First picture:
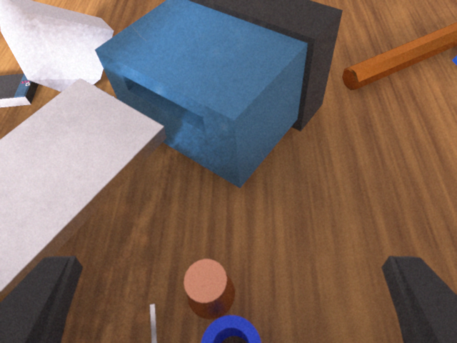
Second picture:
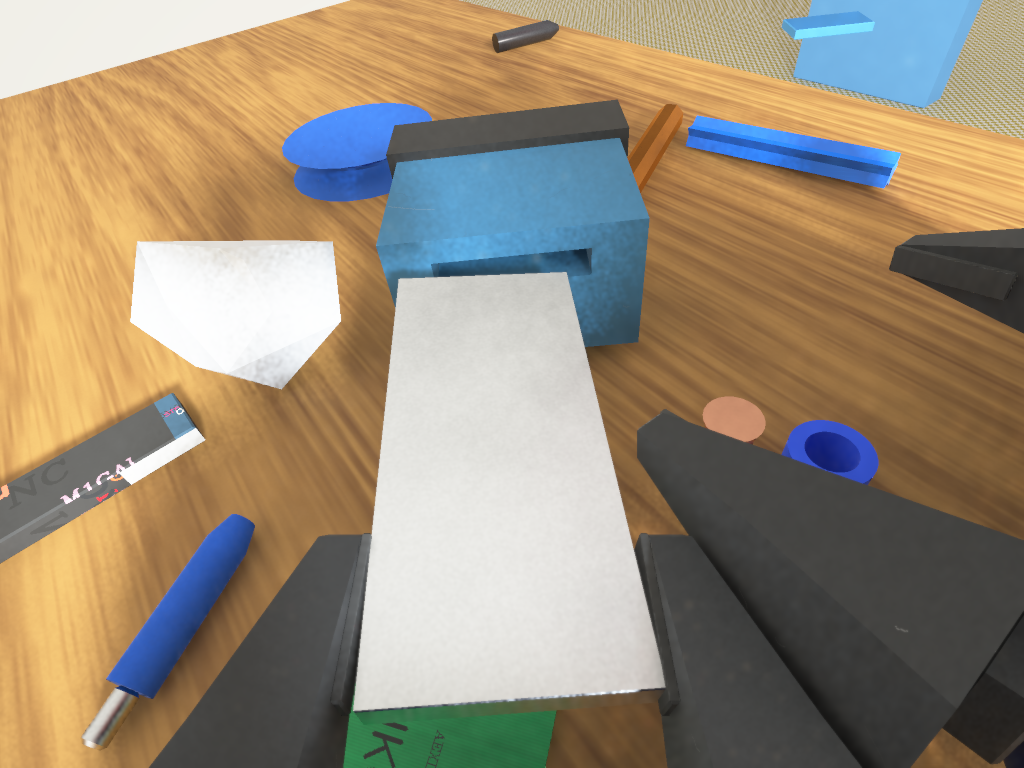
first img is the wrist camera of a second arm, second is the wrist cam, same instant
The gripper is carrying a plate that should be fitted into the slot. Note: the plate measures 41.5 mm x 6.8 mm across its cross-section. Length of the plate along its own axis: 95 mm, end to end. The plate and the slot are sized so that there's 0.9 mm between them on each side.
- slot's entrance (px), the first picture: (162, 102)
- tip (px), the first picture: (122, 106)
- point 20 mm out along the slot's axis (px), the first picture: (125, 135)
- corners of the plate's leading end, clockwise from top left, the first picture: (80, 77), (164, 125), (166, 137), (86, 90)
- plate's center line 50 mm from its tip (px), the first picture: (10, 207)
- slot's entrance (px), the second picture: (512, 269)
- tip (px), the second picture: (483, 286)
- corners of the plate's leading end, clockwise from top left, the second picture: (398, 278), (566, 271), (564, 293), (402, 300)
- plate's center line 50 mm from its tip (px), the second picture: (494, 444)
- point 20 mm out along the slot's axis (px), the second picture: (514, 316)
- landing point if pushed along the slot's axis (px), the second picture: (483, 257)
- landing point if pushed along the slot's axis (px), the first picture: (146, 87)

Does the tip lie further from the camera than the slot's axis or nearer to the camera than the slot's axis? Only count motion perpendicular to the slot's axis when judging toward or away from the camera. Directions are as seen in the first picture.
further

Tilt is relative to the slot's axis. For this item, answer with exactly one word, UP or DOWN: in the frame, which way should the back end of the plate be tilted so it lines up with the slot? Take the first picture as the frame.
UP

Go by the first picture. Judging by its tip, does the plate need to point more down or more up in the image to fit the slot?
down

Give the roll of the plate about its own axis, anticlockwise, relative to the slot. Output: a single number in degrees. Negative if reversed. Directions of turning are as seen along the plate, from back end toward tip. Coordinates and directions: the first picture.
-6.0

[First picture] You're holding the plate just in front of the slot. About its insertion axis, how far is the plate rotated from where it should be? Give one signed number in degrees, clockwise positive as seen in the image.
+6.0°

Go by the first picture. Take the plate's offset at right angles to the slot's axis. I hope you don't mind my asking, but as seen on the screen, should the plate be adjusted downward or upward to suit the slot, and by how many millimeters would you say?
Downward, 8.4 mm

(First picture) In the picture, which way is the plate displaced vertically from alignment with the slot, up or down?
Up

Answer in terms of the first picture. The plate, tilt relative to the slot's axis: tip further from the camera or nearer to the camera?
further
